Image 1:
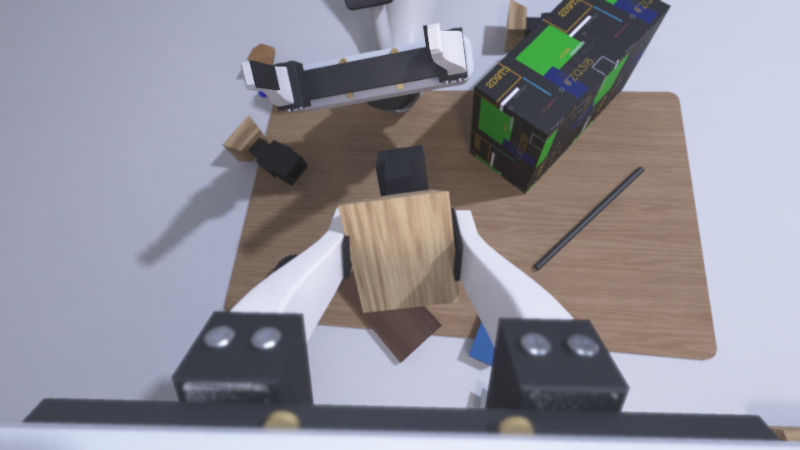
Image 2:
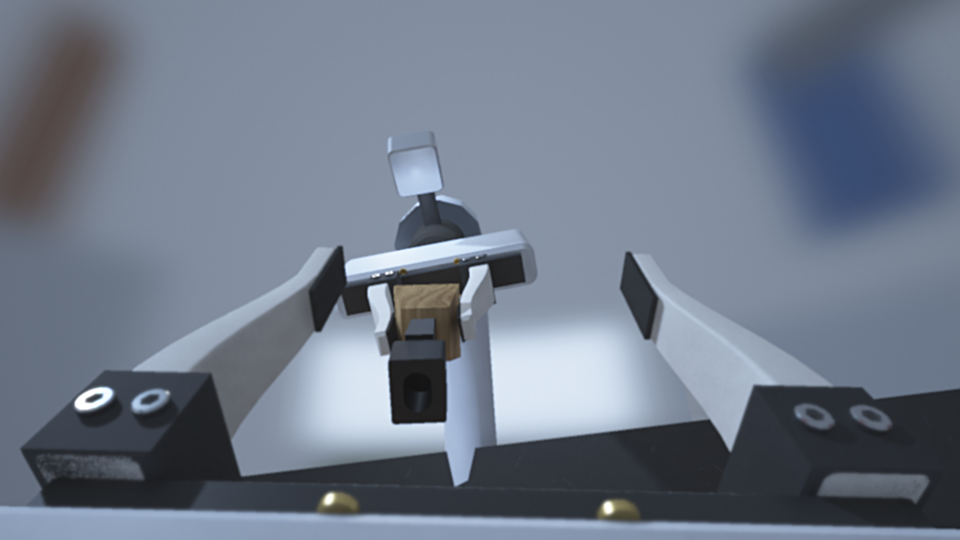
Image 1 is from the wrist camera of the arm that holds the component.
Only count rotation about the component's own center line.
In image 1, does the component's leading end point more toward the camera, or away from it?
away
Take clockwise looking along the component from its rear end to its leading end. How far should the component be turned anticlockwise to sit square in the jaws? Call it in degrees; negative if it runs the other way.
-9
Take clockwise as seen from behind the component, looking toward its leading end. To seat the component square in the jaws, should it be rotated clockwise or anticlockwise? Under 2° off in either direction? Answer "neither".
clockwise
